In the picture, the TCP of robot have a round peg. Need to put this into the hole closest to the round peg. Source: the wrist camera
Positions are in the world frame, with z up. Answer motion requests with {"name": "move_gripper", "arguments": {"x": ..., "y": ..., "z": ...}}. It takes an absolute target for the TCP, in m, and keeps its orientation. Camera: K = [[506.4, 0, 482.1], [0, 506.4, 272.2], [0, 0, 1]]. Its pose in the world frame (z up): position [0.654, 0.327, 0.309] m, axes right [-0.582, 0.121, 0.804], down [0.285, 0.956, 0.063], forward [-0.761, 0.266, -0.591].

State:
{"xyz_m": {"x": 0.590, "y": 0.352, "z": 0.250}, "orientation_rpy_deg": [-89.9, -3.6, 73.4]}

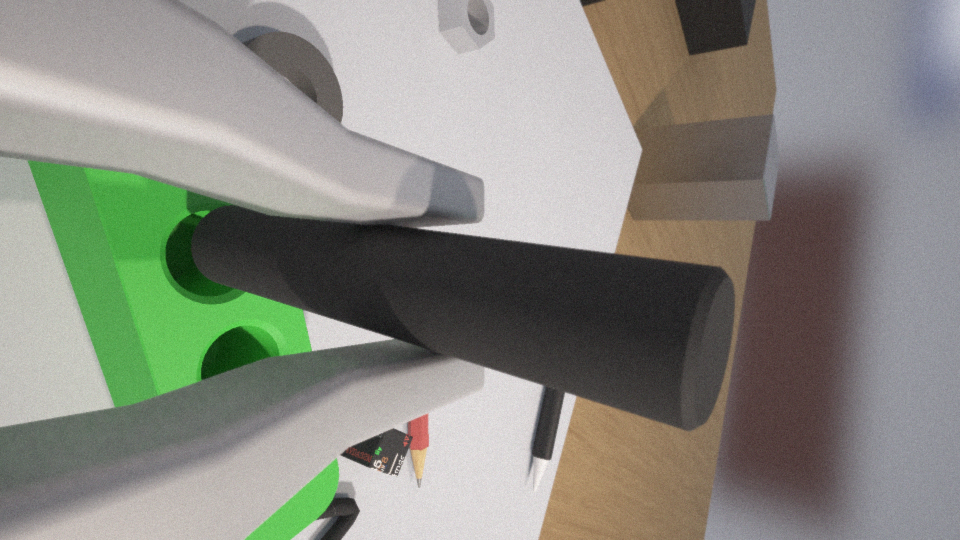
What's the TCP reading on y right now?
0.352
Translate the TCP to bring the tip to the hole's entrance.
{"name": "move_gripper", "arguments": {"x": 0.591, "y": 0.354, "z": 0.243}}
